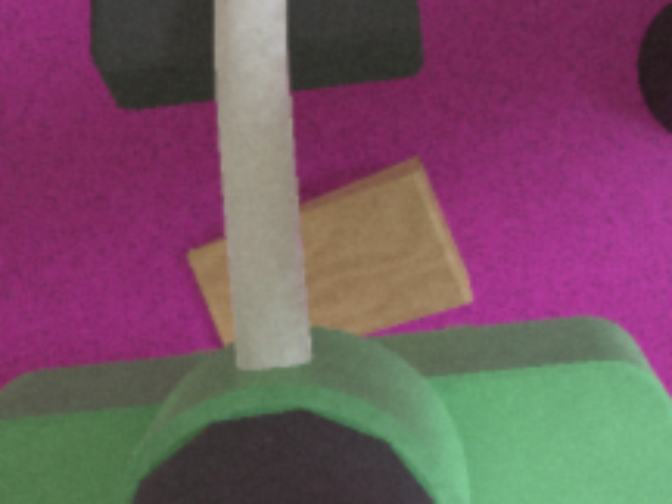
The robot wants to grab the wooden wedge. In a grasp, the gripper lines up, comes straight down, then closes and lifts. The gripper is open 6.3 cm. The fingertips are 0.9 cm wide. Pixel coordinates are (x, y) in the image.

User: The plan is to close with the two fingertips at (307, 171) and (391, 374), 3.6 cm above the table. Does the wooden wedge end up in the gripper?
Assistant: No.
